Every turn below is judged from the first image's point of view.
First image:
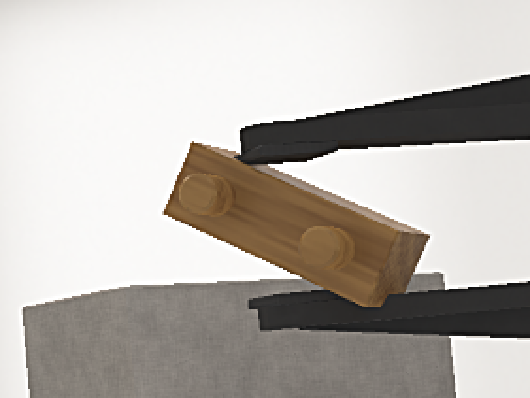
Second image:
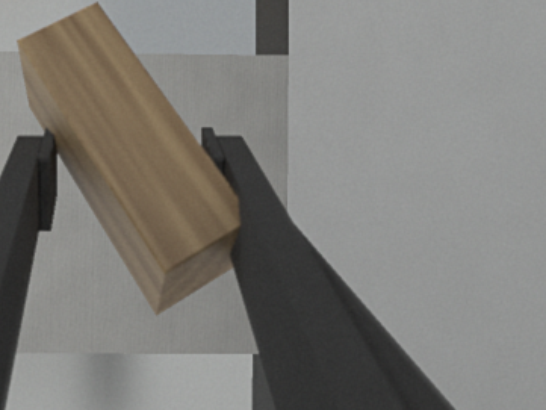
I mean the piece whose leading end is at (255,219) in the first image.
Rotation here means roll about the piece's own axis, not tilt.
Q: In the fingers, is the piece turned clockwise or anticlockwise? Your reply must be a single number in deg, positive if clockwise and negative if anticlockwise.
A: 31
